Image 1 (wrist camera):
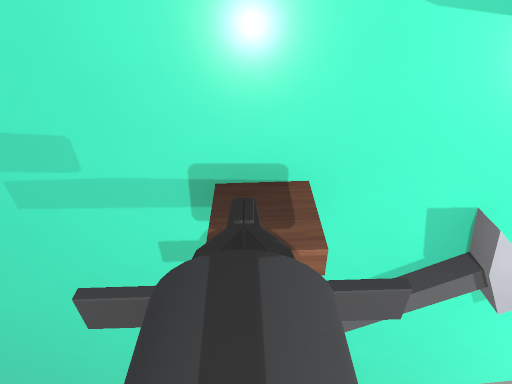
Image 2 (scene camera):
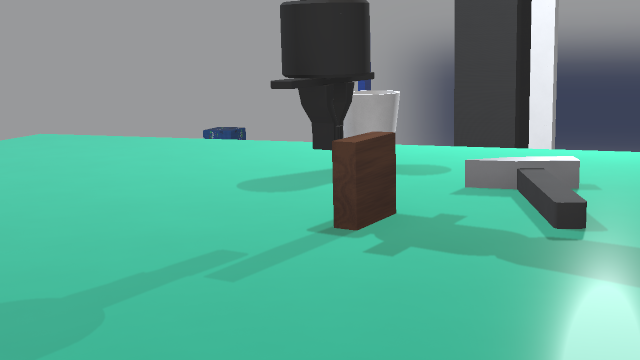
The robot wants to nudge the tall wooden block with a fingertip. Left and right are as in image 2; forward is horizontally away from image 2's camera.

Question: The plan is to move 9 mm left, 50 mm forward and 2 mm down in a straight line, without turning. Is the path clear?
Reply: Yes
